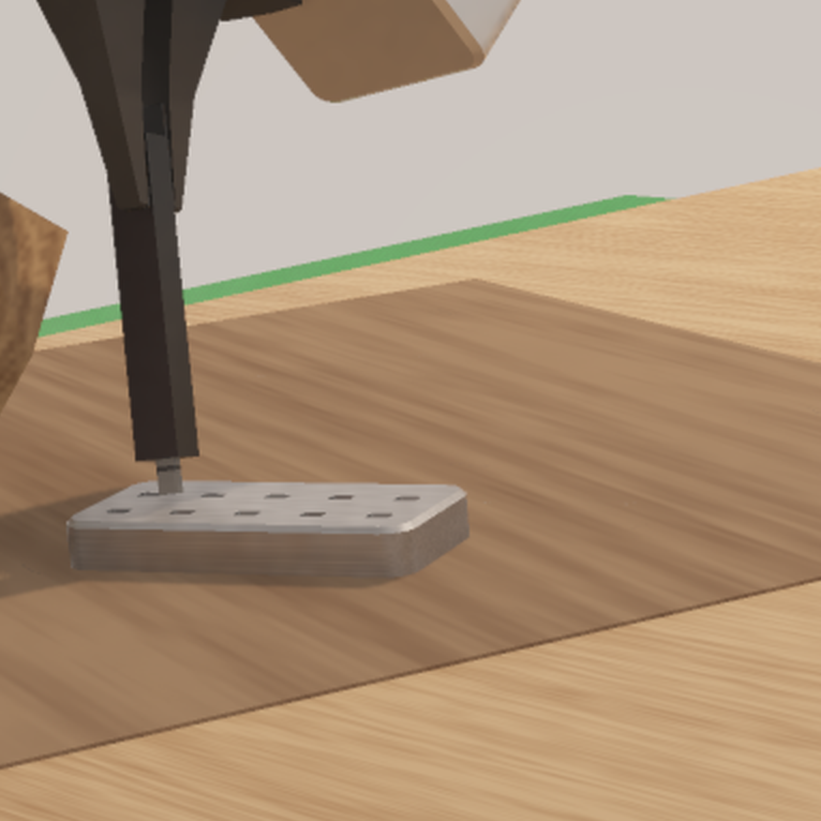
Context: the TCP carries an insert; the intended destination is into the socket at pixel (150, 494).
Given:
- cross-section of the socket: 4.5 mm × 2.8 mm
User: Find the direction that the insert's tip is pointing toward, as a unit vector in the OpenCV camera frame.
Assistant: [0.11, 0.99, -0.04]

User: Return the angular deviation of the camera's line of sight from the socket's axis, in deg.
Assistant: 77°

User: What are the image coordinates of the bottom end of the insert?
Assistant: (171, 493)

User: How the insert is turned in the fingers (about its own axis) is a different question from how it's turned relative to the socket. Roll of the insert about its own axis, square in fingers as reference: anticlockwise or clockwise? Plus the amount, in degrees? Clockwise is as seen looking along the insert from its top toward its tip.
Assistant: Unclear from this view: probably between 35° clockwise and 9° anticlockwise. I'd look again from closer, or from another side.

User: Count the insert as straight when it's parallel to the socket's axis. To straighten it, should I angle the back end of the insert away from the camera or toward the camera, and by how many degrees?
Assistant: Toward the camera, 16 degrees

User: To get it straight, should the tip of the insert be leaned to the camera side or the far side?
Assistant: Lean it 16° to the far side.

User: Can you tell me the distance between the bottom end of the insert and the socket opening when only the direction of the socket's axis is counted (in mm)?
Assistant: 1.5 mm

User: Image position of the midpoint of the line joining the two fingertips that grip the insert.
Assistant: (150, 211)

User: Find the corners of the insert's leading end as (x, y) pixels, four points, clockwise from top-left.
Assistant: (157, 495), (177, 492), (184, 492), (164, 495)

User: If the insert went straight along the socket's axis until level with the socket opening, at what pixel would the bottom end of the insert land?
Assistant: (172, 501)

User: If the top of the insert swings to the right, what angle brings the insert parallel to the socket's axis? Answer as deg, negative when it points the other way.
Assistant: 0

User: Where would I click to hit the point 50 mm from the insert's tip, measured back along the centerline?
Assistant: (143, 216)

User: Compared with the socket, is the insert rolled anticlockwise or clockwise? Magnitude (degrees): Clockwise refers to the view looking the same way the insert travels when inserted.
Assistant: Hard to tell from this view: somewhere between 30° clockwise and 13° anticlockwise. I'd look again from closer, or from another side.

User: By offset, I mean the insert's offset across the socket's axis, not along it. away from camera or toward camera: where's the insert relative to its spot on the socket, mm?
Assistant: toward camera, 7.6 mm

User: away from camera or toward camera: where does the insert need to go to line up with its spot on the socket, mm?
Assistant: away from camera, 7.6 mm

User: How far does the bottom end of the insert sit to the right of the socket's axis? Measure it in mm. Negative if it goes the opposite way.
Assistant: 3.6

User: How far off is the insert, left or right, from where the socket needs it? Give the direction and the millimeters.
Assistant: 3.6 mm right

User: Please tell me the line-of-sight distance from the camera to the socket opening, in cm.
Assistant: 58.1 cm
